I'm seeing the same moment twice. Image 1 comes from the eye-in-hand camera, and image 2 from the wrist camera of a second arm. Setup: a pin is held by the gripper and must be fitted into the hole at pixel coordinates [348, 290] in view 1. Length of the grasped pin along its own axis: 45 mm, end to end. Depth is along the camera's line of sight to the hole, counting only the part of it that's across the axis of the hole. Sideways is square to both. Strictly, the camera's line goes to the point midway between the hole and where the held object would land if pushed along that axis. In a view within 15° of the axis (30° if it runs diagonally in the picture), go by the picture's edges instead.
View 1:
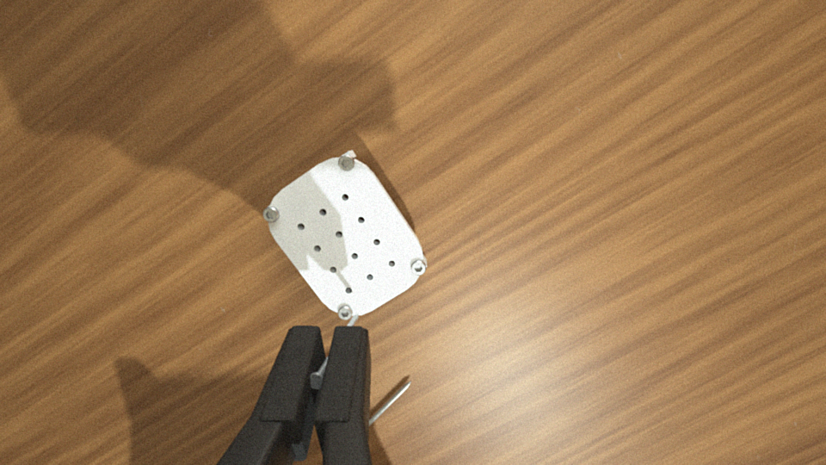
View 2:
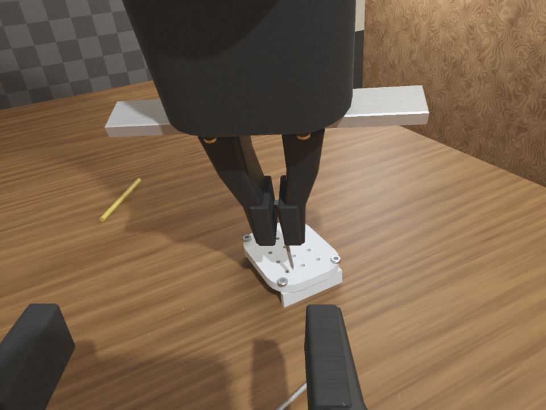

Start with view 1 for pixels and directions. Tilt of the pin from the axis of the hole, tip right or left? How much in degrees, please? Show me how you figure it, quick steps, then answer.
Tip at (357, 313)
30 mm back along its center line: (332, 354)
If it were straight, that would be at (344, 355)
The difference has a component of 11.5 px left
At about 3.1 px/mm, that's 11.5 / 3.1 = 3.7 mm
Its tail end leans asin(3.7 / 30) = 7° that way, so its tip points right
Answer: 7° right

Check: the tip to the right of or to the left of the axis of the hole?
right

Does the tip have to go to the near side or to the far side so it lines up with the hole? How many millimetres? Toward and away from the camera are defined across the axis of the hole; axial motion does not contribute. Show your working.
View 1: tip at (357, 313), hole at (348, 290)
View 2: tip at (293, 269), hole at (286, 271)
Let g be the gap along the axis, d the offset away from view 1's camera, and s the offset to the right in view 1
s ≈ 6.8 mm
In view 1 it looks 7.0 mm out along the axis: 0.42 g + 0.91 d - 0.04 s = 7.0
In view 2 it looks 0.8 mm out along the axis: 0.76 g - 0.57 d - 0.31 s = 0.8
Solving: g = 7.3 mm, d = 4.6 mm
Answer: 4.6 mm to the near side
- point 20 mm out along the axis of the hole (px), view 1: (339, 312)
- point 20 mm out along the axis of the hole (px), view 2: (284, 244)
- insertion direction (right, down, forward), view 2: [0.08, 0.85, 0.52]
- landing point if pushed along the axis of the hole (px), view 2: (293, 279)
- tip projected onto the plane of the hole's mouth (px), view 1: (360, 305)
